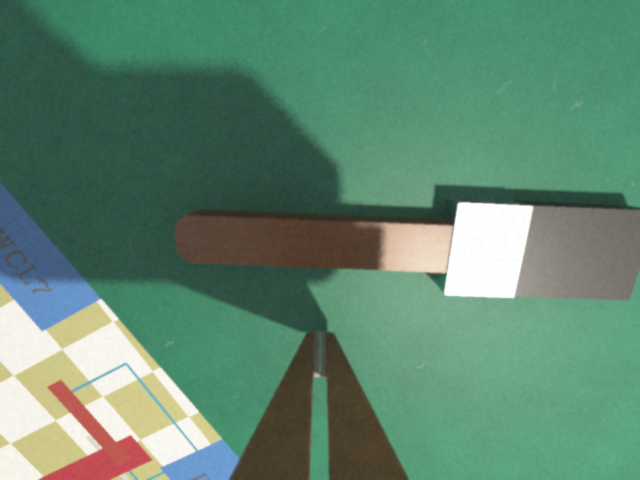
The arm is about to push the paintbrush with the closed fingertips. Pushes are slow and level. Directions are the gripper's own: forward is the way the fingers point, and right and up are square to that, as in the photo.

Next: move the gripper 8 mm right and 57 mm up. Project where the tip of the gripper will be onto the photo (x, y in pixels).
(342, 200)

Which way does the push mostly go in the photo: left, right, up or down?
up

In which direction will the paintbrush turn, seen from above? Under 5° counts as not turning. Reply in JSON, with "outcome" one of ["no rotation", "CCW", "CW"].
{"outcome": "CW"}

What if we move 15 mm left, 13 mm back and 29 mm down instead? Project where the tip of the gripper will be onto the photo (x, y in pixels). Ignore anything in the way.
(283, 418)
